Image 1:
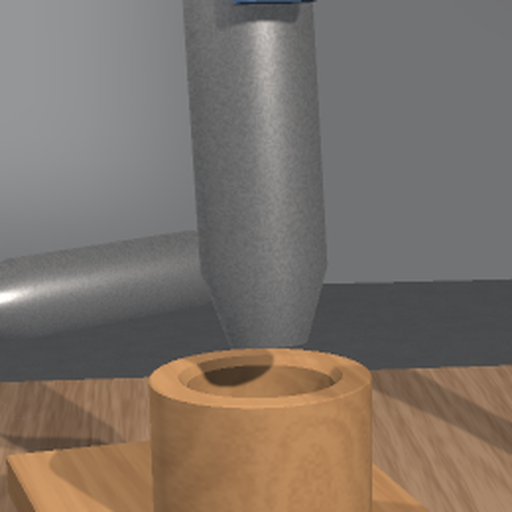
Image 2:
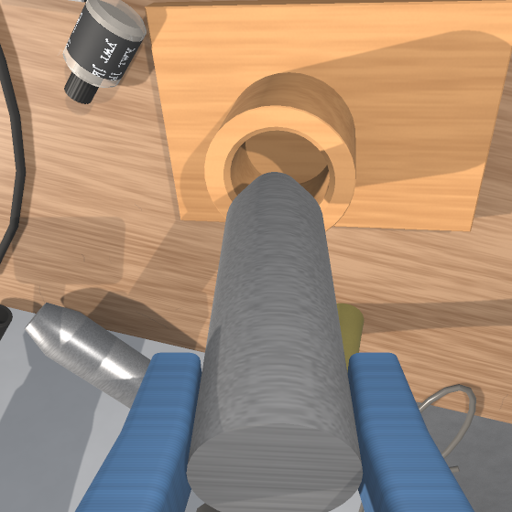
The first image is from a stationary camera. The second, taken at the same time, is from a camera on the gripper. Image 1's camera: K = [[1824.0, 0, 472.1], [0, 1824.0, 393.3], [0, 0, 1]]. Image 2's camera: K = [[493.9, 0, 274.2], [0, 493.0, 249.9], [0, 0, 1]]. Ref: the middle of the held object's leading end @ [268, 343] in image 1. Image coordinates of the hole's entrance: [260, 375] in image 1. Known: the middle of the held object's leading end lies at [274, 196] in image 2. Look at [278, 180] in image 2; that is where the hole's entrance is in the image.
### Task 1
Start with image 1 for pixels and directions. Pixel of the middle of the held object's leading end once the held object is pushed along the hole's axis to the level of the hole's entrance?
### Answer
[269, 375]
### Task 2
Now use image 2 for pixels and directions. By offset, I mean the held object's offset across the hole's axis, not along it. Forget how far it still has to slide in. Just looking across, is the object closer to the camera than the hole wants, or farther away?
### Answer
farther away
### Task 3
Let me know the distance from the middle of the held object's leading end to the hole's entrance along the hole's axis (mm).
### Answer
7.7 mm
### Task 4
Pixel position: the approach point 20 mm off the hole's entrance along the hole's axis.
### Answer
[270, 210]
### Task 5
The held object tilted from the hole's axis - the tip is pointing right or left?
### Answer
left
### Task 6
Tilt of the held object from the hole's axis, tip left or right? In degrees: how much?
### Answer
left, 7°
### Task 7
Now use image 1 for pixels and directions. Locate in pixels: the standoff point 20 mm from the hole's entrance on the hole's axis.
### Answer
[259, 292]
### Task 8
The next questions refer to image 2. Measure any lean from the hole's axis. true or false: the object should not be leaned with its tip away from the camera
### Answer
true
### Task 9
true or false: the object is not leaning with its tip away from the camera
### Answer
false
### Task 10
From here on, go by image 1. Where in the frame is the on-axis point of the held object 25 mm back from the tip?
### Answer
[262, 237]
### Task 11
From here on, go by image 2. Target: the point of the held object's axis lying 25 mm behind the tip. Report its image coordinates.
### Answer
[274, 237]
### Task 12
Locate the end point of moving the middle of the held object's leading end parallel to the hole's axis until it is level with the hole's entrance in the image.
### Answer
[277, 185]
